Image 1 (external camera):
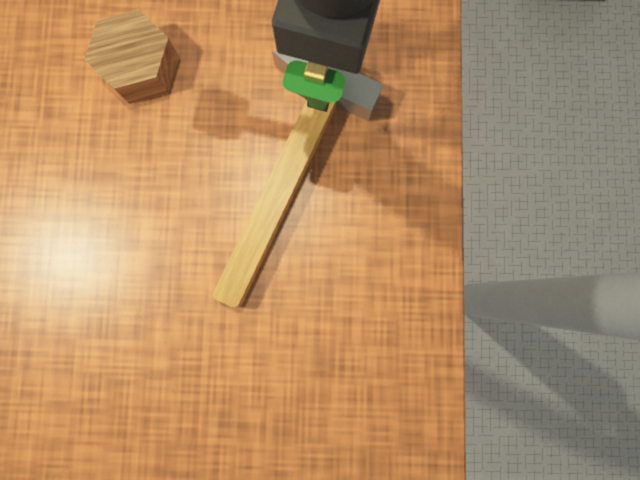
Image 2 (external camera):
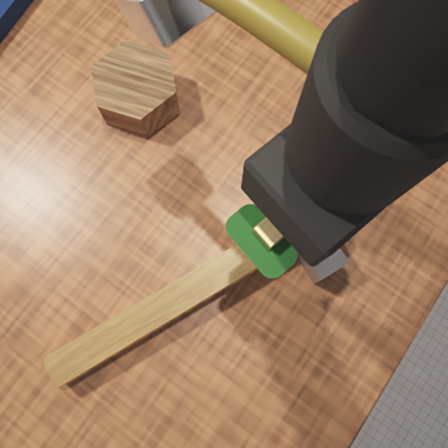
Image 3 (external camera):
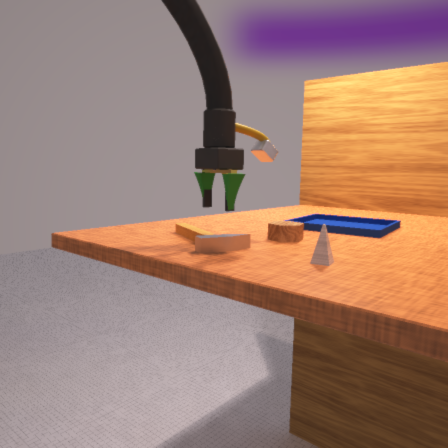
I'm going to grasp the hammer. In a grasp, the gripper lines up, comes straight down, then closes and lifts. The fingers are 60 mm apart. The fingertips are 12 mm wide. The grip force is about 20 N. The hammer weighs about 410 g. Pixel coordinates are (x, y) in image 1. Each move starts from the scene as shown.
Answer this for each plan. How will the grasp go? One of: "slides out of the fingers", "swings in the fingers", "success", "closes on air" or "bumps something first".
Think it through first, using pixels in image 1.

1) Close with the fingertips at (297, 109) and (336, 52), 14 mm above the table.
Way in: a finger hits the hammer at (303, 112).
Answer: bumps something first

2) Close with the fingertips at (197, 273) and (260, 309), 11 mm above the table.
Way in: clear.
The fingers overlap it by 8 mm from their tips.
Width at the pads: 22 mm
Once gripped, the pads press on it head-on.
Weight: about 410 g
Center of mass: (327, 97), 183 mm horizontally from the middle of where it's gripped
That's more twist than the pads can resist.
Answer: swings in the fingers

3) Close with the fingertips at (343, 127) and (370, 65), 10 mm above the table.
Way in: clear.
The fingers overlap it by 15 mm from their tips.
Width at the pads: 24 mm
Once gripped, the pads press on it head-on.
Weight: about 410 g
Center of mass: (327, 97), 25 mm horizontally from the middle of where it's gripped
The pads can hold that.
Answer: success

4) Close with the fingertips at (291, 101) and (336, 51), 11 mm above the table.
Way in: clear.
The fingers overlap it by 14 mm from their tips.
Width at the pads: 25 mm
Once gripped, the pads press on it about 10° from head-on.
Weight: about 410 g
Center of mass: (327, 97), 24 mm horizontally from the middle of where it's gripped
The pads can hold that.
Answer: success

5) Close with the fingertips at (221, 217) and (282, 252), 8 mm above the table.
Way in: clear.
The fingers overlap it by 11 mm from their tips.
Width at the pads: 22 mm
Once gripped, the pads press on it head-on.
Weight: about 410 g
Center of mass: (327, 97), 134 mm horizontally from the middle of where it's gripped
That's more twist than the pads can resist.
Answer: swings in the fingers
